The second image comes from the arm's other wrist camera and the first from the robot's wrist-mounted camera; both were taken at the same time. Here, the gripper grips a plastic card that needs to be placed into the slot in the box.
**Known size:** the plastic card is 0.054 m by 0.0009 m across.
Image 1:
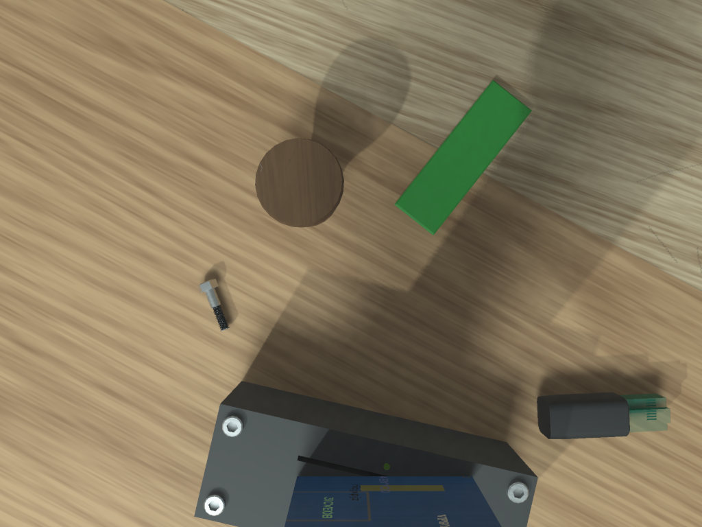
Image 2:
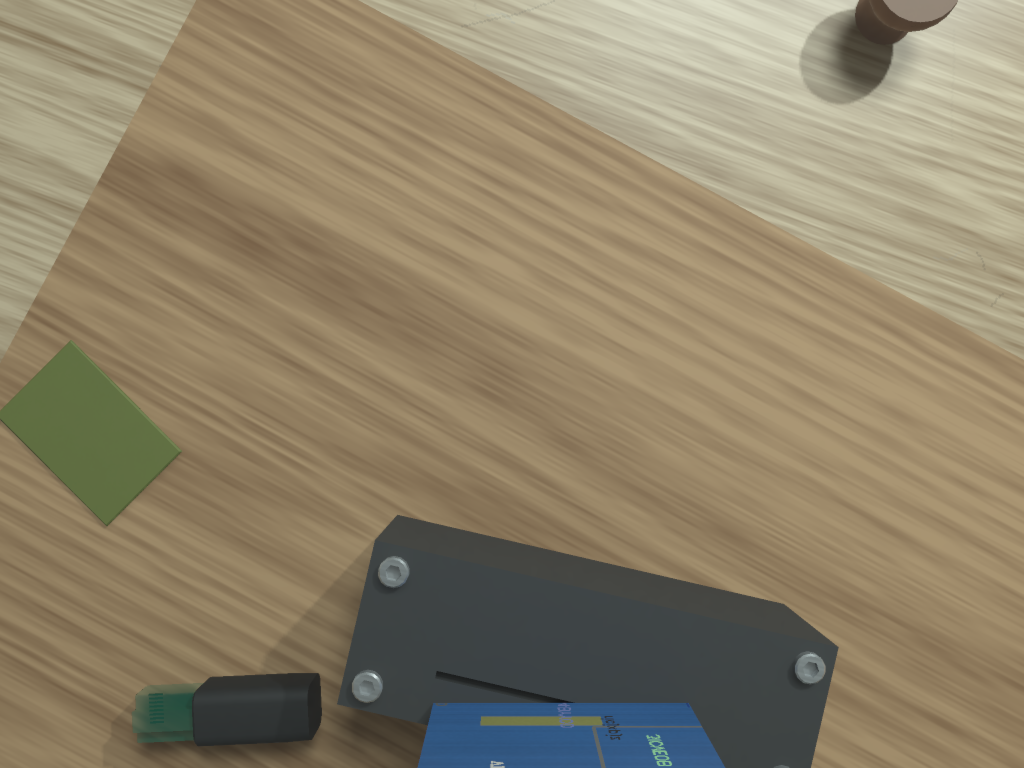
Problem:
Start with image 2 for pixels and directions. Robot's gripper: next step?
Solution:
Twist the plastic card 13° clockwise, as seen from its tail end. Then guide it straight in.
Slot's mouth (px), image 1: x=384, y=477
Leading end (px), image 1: x=384, y=477
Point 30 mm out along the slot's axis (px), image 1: x=390, y=520
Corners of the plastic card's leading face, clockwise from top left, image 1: x=301, y=475, x=467, y=475, x=467, y=478, x=301, y=478
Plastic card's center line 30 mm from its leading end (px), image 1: x=391, y=520
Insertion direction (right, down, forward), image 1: [0.00, 0.00, 1.00]
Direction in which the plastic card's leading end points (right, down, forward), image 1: [0.00, 0.00, 1.00]
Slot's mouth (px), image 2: x=561, y=703
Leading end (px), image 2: x=560, y=704
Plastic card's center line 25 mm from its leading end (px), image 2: x=569, y=756
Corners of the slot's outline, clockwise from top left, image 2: x=439, y=671, x=685, y=728, x=683, y=735, x=438, y=679
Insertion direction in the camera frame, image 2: [0.00, 0.00, 1.00]
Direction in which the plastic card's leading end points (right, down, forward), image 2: [0.00, 0.00, 1.00]
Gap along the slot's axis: 0.2 mm
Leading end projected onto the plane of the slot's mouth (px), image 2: x=560, y=704
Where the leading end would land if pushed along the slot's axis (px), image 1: x=384, y=477
